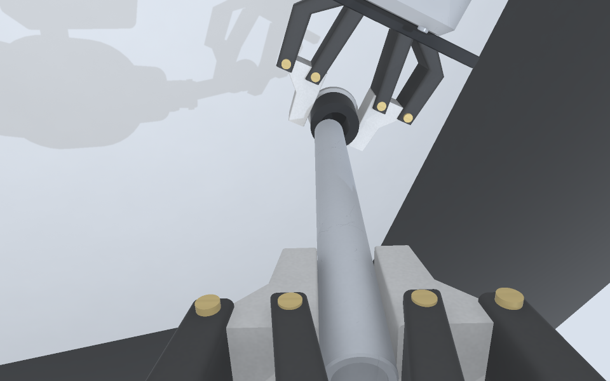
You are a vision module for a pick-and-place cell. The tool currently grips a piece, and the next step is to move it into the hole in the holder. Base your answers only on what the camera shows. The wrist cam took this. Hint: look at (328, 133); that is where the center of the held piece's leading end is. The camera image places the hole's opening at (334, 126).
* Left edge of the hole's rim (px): (320, 128)
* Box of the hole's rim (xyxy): [320, 112, 349, 140]
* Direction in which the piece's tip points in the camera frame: [0.01, -0.45, 0.89]
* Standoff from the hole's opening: 1 mm
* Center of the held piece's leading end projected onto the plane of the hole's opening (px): (328, 132)
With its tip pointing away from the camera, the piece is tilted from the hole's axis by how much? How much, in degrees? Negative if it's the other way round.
3.4
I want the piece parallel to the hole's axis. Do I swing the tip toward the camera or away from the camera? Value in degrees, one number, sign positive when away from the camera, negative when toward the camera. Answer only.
-3.4
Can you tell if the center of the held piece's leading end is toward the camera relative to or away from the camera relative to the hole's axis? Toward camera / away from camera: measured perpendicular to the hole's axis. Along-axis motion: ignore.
Away
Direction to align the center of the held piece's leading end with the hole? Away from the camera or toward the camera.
Toward
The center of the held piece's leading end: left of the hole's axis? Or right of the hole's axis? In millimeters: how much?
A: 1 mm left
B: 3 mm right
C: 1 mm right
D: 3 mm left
D
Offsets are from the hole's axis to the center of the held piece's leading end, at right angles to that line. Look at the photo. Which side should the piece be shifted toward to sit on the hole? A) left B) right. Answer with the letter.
B
